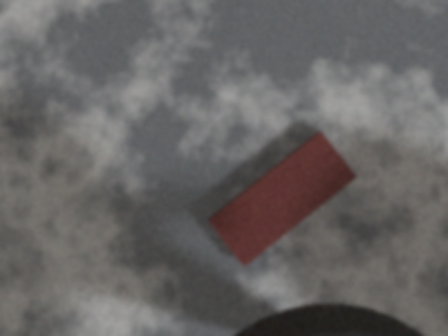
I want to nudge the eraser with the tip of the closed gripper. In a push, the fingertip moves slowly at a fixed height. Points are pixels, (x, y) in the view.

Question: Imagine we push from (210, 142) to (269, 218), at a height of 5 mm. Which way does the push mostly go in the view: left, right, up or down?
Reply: down

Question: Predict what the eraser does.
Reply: It slides, and turns counterclockwise by about 35° (seen from above).
